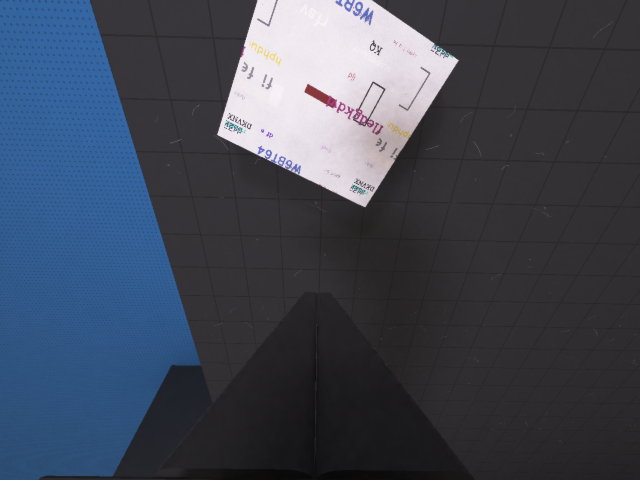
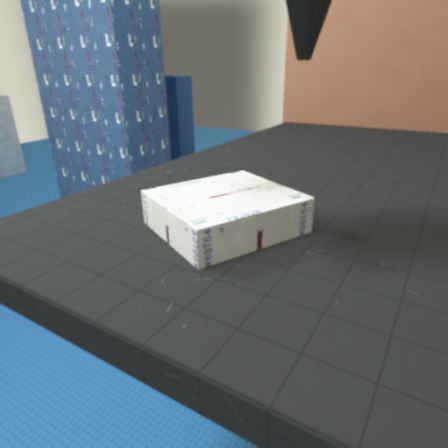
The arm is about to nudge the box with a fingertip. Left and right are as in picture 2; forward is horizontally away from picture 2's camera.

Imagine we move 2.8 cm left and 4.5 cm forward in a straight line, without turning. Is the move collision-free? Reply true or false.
true
